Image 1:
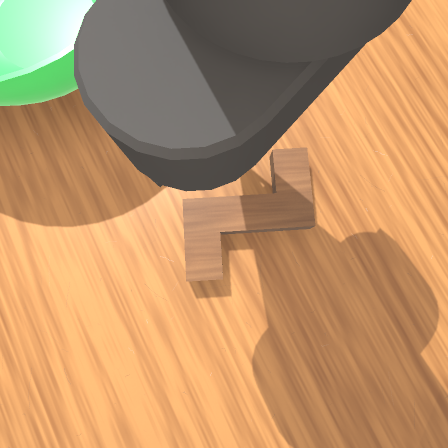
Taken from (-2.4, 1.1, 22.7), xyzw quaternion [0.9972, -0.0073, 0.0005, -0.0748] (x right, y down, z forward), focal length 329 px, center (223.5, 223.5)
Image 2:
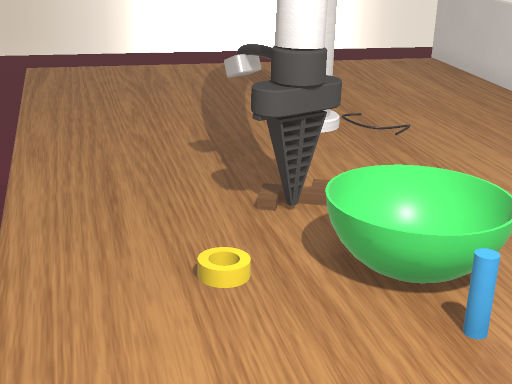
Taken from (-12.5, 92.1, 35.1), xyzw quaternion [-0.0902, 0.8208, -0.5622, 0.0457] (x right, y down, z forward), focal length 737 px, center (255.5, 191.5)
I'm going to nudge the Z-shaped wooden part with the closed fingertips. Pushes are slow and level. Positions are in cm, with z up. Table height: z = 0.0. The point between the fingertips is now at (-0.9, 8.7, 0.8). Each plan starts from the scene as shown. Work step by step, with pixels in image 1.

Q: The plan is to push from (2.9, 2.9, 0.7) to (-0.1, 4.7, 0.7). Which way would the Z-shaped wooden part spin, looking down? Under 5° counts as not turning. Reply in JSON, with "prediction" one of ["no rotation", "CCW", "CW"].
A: Center of mass: (247, 214)
Path: (302, 245) to (257, 219)
The line of the push goes through the center of mass.
The fingertip meets that side 56° from head-on, so it slides along it, and the force ends up right of the center of mass.
That turns it counterclockwise.
Answer: {"prediction": "CCW"}

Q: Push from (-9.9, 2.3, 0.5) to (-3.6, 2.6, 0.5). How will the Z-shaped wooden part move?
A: Center of mass: (247, 214)
Path: (113, 257) to (205, 252)
Looking along the push, its line passes 2.3 cm right of the center of mass.
Pushing on the right turns it counterclockwise.
Answer: It slides, and turns counterclockwise by about 10° (seen from above).

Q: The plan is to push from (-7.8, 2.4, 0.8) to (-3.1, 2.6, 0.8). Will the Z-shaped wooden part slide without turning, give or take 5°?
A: Center of mass: (247, 214)
Path: (143, 255) to (214, 251)
Looking along the push, its line passes 2.3 cm right of the center of mass.
Pushing on the right turns it counterclockwise.
Answer: No.

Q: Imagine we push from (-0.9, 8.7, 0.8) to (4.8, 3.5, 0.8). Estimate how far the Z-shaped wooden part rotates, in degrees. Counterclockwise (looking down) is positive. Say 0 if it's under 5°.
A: Center of mass: (247, 214)
Path: (244, 163) to (331, 237)
Looking along the push, its line passes 2.5 cm left of the center of mass.
Pushing on the left turns it clockwise.
Answer: -47

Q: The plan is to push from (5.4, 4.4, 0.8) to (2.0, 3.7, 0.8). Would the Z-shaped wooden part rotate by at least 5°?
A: Center of mass: (247, 214)
Path: (338, 222) to (289, 234)
Looking along the push, its line passes 2.0 cm left of the center of mass.
Pushing on the left turns it clockwise.
Answer: Yes
